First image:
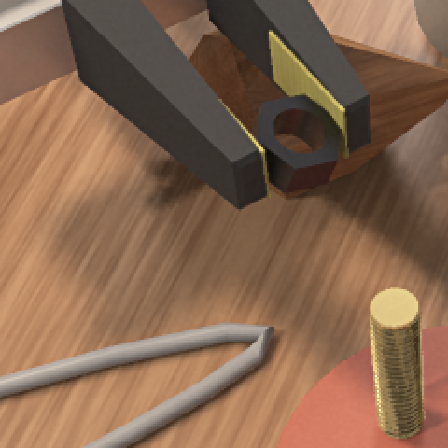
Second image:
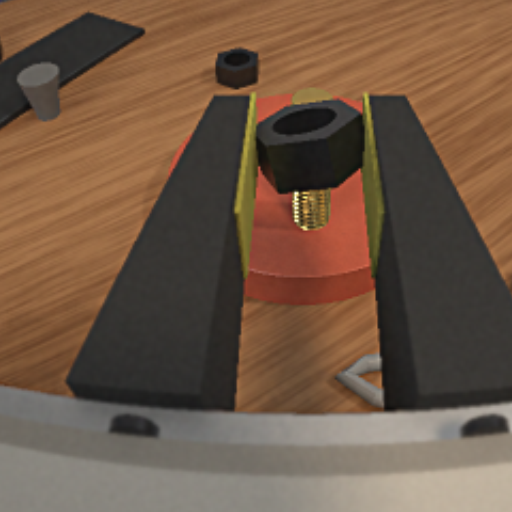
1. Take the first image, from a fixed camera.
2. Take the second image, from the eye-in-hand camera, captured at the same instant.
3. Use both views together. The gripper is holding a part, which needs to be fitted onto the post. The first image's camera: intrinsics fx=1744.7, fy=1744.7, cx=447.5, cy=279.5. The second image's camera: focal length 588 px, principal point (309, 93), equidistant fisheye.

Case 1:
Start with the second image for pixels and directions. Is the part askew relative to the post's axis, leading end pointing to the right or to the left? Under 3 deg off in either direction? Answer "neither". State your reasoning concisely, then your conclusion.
Leading end at (315, 167)
10 mm back along its center line: (304, 121)
If it were straight, that would be at (315, 127)
The difference has a component of 11.5 px to the left
At about 5.32 px/mm, that's 11.5 / 5.32 = 2.2 mm
Its rear end leans asin(2.2 / 10) = 13° that way, so its leading end points to the right
So: Right
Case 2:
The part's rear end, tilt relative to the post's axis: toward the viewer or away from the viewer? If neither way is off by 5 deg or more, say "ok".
Away
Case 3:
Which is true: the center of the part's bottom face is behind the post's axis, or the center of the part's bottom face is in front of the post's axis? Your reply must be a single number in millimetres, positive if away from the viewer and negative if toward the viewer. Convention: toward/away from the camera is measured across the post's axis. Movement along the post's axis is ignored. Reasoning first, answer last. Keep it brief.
The second image: leading end at (315, 167), post at (312, 99)
The first image: leading end at (289, 156), post at (394, 307)
Let g be the gap along the axis, d the offset away from the second image's camera, and s the offset to the right in the second image
s ≈ 0.8 mm
In the second image it looks -13.5 mm out along the axis: 0.82 g + 0.57 d = -13.5
In the first image it looks 36.4 mm out along the axis: 0.61 g - 0.68 d - 0.41 s = 36.4
Solving: g = 13.0 mm, d = -42.4 mm
So: -42.4
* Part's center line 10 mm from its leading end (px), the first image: (299, 131)
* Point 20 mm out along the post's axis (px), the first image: (391, 250)
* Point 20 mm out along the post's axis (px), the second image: (313, 32)
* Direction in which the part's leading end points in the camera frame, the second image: [0.21, 0.93, 0.31]
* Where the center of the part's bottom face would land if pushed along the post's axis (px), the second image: (314, 213)
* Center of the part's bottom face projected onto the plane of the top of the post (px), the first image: (293, 193)
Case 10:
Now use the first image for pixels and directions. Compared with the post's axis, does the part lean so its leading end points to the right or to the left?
Left
